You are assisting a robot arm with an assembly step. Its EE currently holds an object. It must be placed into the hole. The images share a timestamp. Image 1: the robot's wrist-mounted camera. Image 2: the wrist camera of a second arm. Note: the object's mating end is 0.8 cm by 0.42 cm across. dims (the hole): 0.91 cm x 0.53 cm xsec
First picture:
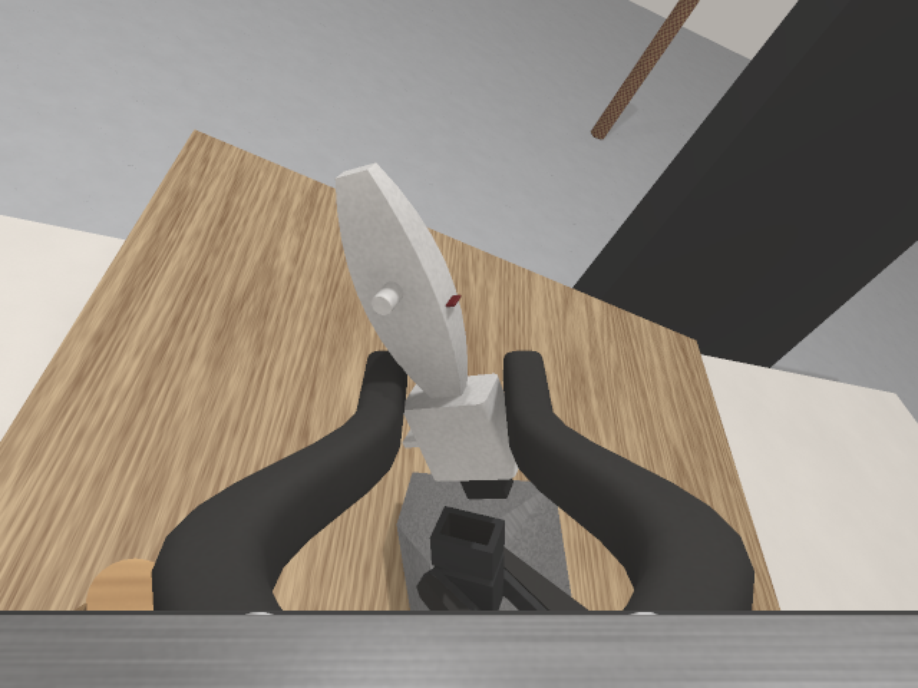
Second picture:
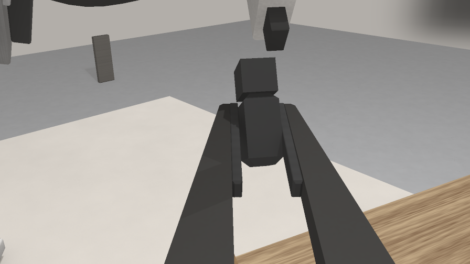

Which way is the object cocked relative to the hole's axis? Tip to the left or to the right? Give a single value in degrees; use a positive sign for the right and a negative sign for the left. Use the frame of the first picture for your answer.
18.3
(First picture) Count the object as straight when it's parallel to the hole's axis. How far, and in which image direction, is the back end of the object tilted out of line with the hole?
18.3° to the left
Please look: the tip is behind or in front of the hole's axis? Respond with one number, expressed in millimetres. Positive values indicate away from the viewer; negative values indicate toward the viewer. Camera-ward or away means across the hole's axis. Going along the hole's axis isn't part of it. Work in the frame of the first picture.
5
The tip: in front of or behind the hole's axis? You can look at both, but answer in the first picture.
behind
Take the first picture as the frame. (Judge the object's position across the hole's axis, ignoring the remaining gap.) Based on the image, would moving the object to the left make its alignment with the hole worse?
No
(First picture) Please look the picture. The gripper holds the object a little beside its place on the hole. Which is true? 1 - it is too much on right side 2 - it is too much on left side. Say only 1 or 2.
1
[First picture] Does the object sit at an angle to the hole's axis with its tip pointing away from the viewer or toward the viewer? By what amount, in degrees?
toward, 6.3 deg
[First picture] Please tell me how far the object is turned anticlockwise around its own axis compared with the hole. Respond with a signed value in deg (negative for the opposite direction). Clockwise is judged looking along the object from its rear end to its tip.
-1.1
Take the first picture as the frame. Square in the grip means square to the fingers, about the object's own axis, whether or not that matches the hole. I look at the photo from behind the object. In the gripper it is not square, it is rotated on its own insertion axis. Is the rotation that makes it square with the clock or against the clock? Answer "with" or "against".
against
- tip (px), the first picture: [491, 491]
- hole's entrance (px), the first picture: [467, 528]
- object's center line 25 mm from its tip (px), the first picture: [444, 381]
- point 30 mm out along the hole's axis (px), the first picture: [464, 400]
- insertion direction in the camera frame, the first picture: [0.02, 0.82, 0.57]
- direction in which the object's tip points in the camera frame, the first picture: [0.33, 0.83, 0.44]
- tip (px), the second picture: [277, 40]
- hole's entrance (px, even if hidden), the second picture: [253, 64]
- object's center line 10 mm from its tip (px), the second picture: [271, 7]
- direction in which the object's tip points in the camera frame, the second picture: [0.11, 0.90, -0.43]
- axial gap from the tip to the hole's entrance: 5 mm
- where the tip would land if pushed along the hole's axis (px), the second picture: [279, 60]
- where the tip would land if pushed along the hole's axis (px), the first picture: [491, 509]
